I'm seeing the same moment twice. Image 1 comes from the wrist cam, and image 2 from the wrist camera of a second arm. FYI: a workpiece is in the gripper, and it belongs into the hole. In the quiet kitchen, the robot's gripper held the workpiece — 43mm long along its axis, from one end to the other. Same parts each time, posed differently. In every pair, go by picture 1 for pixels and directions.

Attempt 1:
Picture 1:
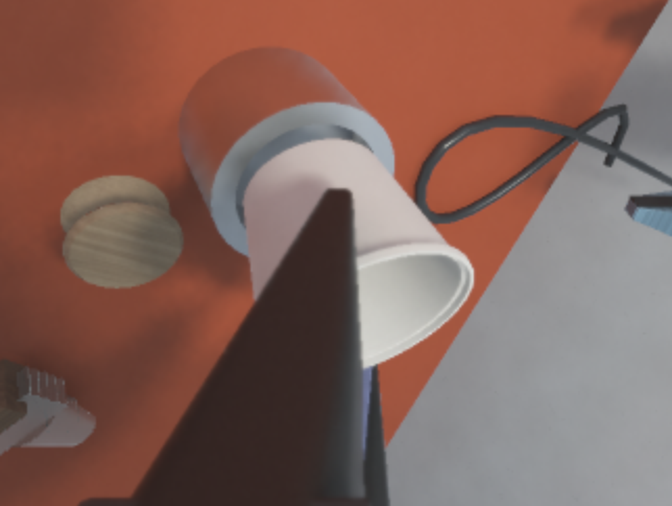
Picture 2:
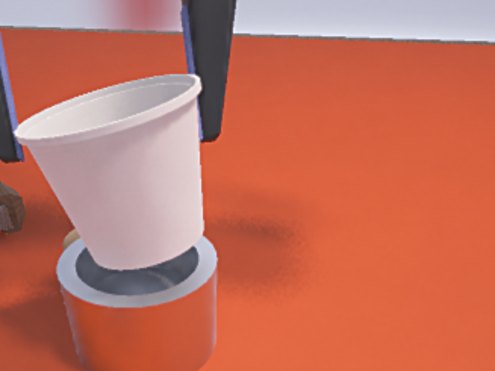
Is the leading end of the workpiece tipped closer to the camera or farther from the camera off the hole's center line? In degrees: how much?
Closer, 8°

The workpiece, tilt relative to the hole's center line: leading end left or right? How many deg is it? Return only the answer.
Right, 9°
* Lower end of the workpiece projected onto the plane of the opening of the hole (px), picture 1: [306, 179]
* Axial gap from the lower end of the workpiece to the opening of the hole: 7 mm

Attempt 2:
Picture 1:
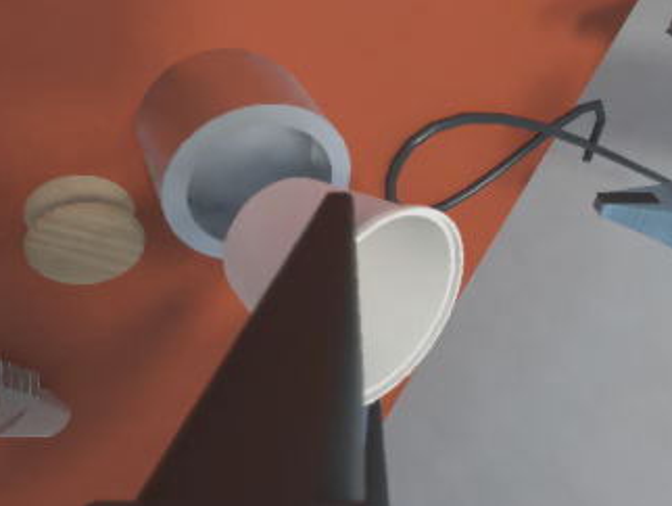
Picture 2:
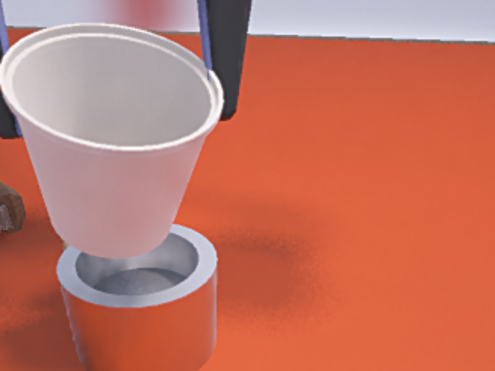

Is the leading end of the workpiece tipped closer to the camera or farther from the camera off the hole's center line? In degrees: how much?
Farther, 5°

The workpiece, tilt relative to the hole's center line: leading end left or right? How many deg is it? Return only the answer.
Left, 18°
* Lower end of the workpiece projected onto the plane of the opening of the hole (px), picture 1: [267, 205]
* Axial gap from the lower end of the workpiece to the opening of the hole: 17 mm

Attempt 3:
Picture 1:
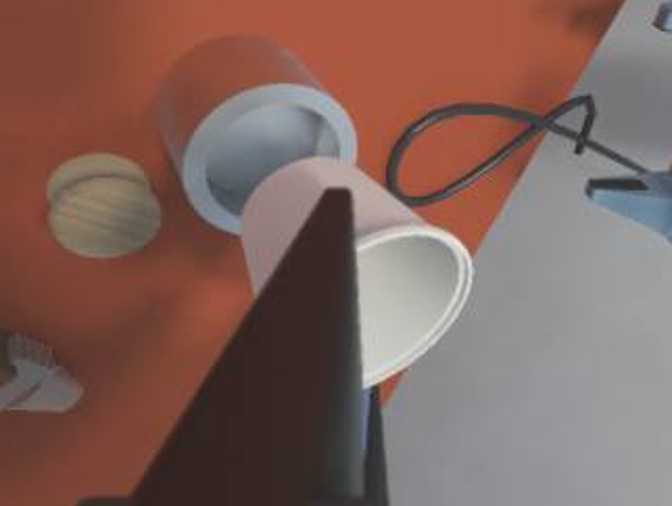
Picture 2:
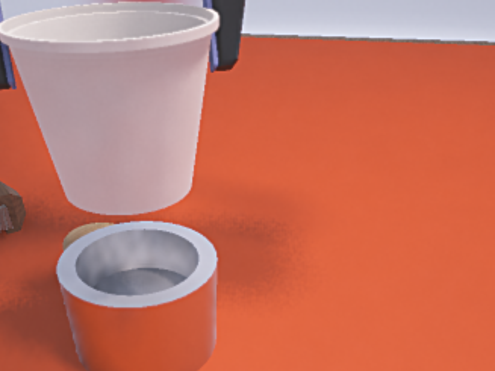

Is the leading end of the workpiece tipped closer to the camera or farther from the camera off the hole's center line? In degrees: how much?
0°

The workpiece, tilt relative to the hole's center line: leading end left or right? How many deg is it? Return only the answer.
0°
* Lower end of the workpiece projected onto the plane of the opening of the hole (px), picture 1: [277, 166]
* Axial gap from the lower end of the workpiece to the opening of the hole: 26 mm

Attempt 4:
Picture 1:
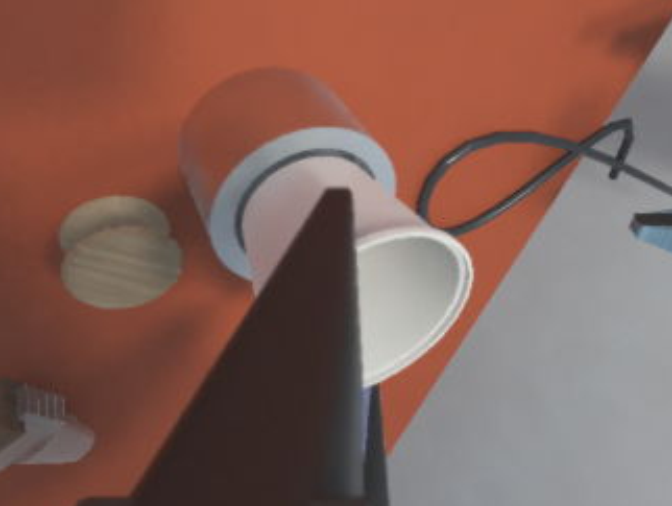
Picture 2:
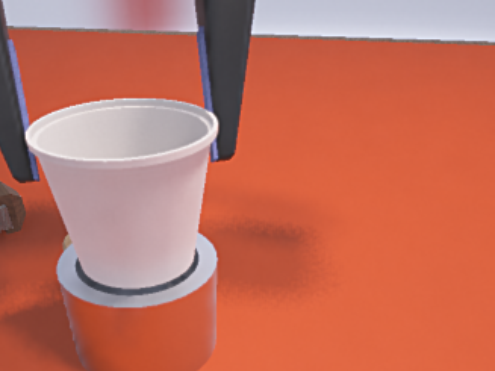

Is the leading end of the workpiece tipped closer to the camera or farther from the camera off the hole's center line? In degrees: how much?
0°

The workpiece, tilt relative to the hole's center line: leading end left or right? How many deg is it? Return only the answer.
Right, 1°
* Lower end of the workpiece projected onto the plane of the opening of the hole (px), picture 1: [310, 212]
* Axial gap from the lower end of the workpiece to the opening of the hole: 1 mm

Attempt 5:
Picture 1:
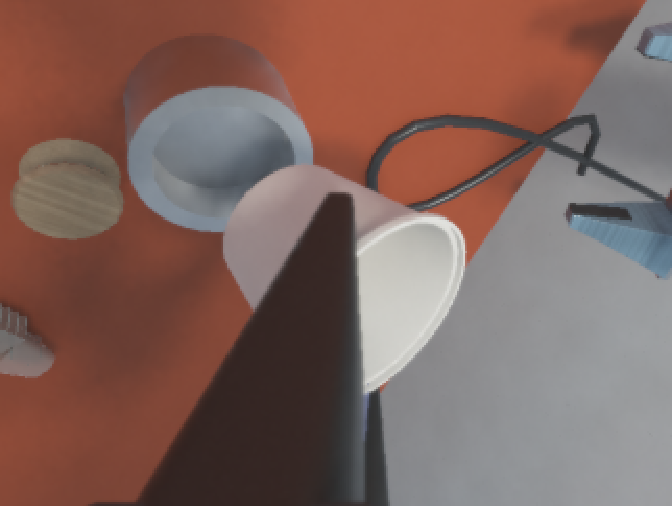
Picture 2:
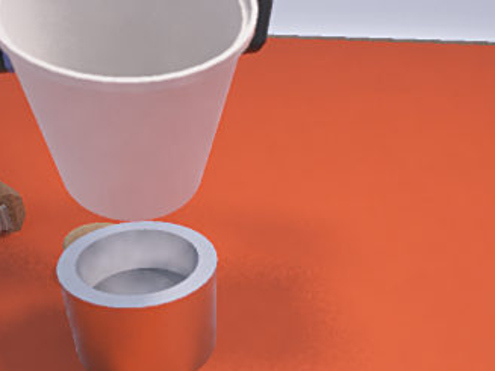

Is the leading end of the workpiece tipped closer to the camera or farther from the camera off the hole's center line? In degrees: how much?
Farther, 1°

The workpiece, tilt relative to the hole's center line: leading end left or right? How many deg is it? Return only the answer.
Left, 20°
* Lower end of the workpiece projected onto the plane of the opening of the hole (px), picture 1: [263, 155]
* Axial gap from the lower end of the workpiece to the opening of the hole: 36 mm
